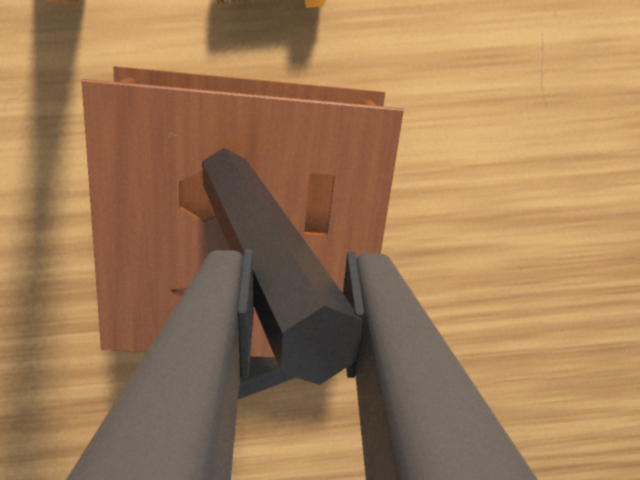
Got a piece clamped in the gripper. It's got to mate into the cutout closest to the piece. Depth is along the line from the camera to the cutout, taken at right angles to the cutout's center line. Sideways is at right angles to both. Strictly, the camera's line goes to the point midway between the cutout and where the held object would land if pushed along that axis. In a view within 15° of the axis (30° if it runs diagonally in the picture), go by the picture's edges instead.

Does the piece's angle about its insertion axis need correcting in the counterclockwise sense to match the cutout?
No.
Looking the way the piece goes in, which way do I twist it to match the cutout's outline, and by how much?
Clockwise, 3°
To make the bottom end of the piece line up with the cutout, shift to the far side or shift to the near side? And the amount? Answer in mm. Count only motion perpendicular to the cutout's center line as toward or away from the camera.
Far side, 10.9 mm
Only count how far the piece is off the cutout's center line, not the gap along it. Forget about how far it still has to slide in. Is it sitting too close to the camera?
Yes
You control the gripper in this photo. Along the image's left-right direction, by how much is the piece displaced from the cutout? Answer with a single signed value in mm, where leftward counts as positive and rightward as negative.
-3.3 mm
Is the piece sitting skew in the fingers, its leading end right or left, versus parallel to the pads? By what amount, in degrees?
Left, 16 deg
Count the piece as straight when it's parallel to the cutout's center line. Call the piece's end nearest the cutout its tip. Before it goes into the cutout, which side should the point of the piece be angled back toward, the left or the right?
It should be angled back toward the right.
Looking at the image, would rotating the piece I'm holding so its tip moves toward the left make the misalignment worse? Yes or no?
Yes
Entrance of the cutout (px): (203, 196)
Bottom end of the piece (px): (224, 172)
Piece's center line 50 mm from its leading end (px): (262, 240)
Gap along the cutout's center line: 3.2 mm
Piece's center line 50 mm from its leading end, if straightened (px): (202, 239)
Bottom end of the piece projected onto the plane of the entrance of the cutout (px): (225, 169)
